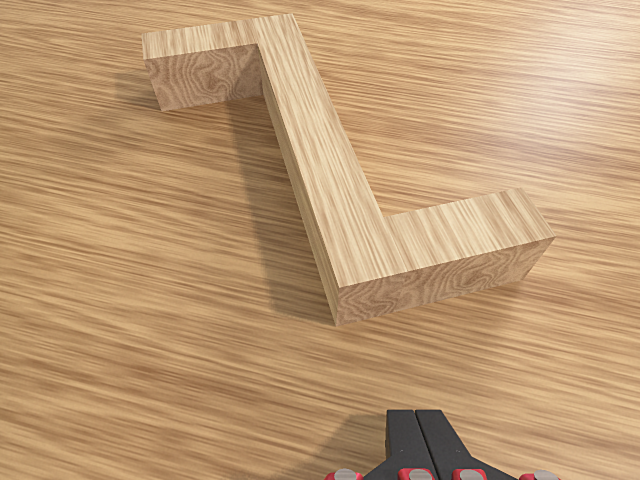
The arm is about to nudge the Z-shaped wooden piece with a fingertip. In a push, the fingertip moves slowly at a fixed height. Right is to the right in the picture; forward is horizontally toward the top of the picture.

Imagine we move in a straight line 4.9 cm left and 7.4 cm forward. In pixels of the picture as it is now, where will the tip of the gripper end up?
(253, 212)

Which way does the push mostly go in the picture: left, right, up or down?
up

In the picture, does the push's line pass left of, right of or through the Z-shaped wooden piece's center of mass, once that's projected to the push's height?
Left of it

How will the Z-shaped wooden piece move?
It slides, and turns clockwise by about 15° (seen from above).
